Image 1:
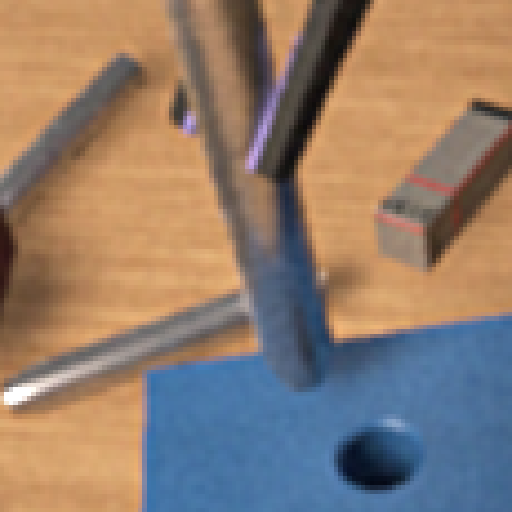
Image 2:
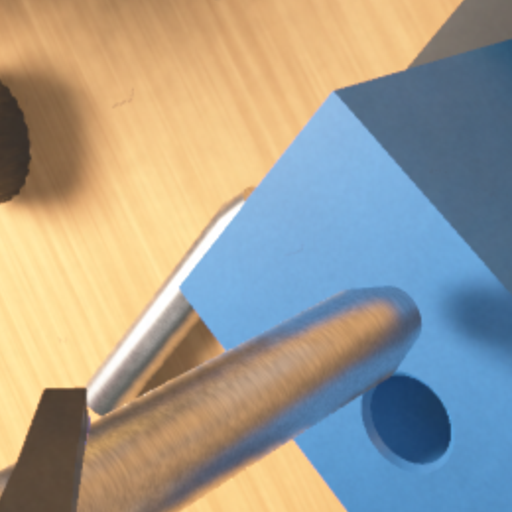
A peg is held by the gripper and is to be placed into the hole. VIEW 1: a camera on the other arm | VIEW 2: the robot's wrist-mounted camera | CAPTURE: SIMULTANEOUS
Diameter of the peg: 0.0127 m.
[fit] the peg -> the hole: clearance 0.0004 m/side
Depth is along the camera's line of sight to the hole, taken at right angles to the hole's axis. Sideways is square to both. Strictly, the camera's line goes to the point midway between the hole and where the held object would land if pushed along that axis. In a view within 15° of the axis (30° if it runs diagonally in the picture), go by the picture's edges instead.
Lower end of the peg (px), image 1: (304, 372)
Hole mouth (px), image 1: (379, 454)
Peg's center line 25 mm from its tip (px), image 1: (279, 275)
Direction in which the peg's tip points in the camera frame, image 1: [0.09, 0.66, 0.74]
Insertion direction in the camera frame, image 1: [0.09, 0.70, 0.71]
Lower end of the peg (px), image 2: (394, 316)
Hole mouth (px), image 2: (406, 422)
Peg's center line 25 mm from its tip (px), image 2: (277, 384)
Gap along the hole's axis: 6.3 mm
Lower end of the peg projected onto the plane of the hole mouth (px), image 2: (418, 302)
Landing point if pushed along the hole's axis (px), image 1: (309, 395)
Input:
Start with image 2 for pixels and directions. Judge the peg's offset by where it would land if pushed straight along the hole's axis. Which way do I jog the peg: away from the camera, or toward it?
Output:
away
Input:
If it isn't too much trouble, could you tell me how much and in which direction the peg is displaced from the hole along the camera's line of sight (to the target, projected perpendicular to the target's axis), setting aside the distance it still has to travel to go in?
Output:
14.0 mm toward the camera
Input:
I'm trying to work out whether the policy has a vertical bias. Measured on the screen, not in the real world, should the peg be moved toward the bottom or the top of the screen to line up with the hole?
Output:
Bottom
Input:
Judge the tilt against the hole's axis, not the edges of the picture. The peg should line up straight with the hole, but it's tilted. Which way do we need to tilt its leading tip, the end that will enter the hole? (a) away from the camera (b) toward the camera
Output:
a
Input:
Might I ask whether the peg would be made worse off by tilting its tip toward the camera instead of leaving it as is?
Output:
Yes
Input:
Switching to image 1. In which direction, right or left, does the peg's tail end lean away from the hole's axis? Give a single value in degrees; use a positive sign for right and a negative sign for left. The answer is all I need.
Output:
-1
